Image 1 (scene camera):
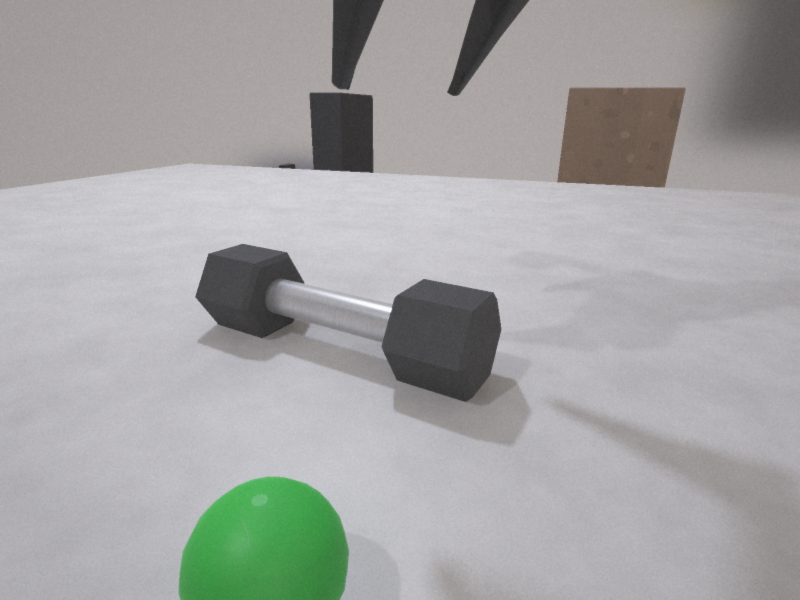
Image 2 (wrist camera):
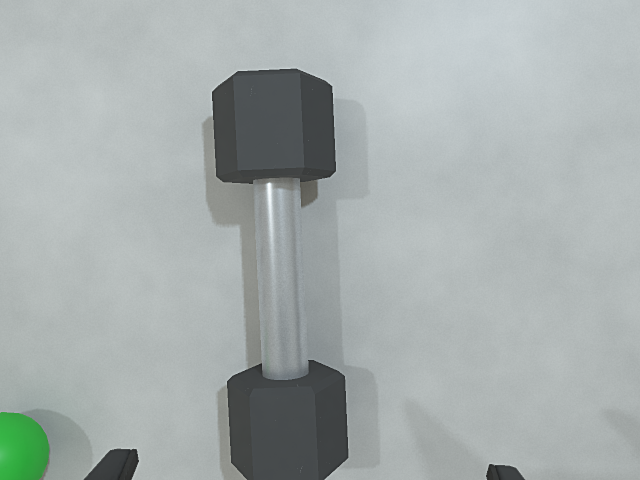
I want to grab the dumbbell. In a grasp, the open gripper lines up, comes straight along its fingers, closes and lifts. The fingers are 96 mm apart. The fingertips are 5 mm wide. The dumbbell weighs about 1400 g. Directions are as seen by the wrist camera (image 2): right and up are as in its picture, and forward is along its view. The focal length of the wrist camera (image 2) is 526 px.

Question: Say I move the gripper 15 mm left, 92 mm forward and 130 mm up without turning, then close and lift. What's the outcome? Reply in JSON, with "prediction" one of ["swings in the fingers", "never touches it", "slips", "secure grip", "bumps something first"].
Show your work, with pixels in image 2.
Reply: Open fingertips: (176, 83) and (389, 91)
Their height above the table: 58 mm
Way in: clear.
Between the pads: nothing. They close 4 mm short of it.
Answer: {"prediction": "never touches it"}
